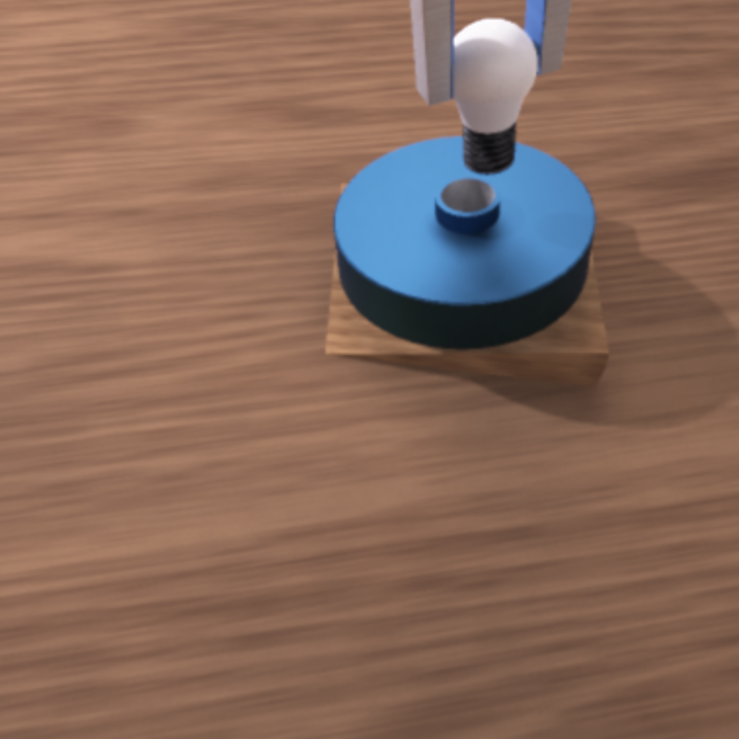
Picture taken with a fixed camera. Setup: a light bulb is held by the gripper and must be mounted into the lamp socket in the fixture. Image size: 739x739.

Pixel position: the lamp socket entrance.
[467, 195]

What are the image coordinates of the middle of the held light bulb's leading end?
[488, 160]

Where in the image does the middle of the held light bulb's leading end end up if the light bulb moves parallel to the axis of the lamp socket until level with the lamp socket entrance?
[487, 195]

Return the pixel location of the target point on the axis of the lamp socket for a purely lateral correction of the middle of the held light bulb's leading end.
[468, 160]

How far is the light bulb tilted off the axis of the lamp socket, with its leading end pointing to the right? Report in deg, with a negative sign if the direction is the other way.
2

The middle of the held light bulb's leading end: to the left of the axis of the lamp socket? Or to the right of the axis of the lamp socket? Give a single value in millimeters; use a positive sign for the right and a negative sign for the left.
6.5

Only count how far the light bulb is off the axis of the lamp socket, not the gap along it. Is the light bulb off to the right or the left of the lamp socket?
It's off to the right.

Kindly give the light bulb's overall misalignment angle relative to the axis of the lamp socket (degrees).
2°
